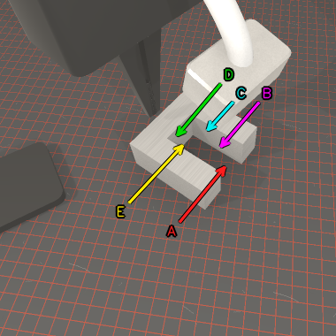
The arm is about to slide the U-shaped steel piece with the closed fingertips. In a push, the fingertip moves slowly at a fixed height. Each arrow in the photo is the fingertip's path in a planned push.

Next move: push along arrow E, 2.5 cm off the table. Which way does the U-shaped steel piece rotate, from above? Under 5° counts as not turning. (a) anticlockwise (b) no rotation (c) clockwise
b
